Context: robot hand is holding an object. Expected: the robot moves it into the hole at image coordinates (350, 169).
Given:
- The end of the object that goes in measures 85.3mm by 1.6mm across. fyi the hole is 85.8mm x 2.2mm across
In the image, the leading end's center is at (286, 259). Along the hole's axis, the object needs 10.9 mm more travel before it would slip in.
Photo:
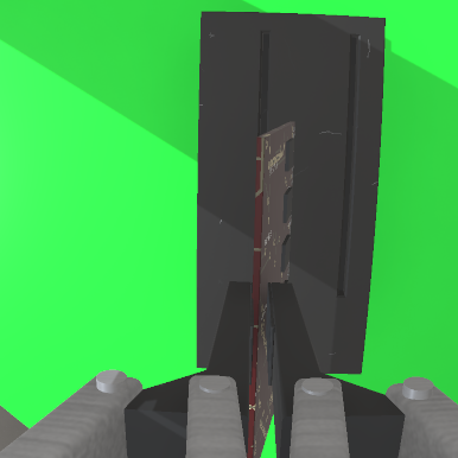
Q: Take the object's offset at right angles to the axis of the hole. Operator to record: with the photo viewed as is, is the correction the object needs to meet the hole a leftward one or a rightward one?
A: Rightward

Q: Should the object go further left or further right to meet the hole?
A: right
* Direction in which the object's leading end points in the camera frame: [0.20, -0.18, 0.96]

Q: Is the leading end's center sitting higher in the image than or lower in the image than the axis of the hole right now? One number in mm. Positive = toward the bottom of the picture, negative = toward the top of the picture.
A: 26.8

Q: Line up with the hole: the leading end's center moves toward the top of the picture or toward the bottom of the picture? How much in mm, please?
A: Up, 26.8 mm
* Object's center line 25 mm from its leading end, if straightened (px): (288, 285)

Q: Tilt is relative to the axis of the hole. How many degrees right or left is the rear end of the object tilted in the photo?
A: 7.6° left.

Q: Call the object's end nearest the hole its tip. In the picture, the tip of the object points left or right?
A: right
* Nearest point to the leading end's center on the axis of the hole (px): (354, 174)
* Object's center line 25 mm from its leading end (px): (275, 284)
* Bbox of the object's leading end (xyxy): [278, 128, 294, 375]
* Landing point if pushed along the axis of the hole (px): (286, 249)
